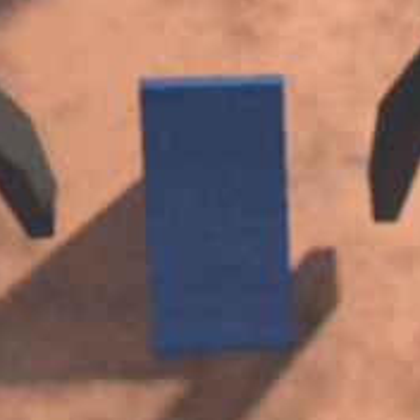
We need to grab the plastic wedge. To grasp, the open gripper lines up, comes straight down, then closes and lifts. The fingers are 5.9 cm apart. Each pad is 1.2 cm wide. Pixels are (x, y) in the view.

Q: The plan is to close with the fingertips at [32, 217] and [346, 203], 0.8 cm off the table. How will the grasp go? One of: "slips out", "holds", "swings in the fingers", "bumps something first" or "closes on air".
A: holds
